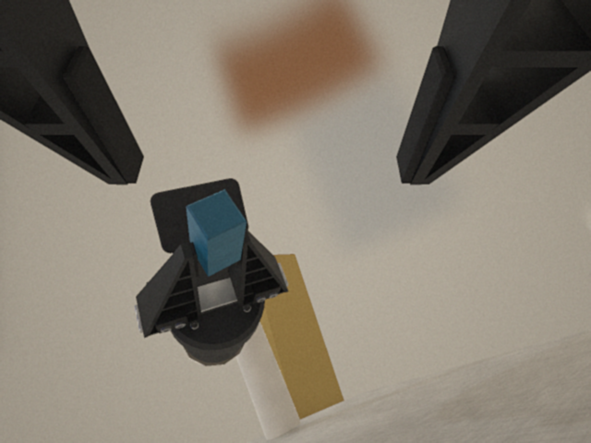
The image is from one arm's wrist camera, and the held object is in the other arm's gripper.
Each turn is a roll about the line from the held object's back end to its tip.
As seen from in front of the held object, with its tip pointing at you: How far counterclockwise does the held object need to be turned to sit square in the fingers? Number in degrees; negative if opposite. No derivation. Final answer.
-13
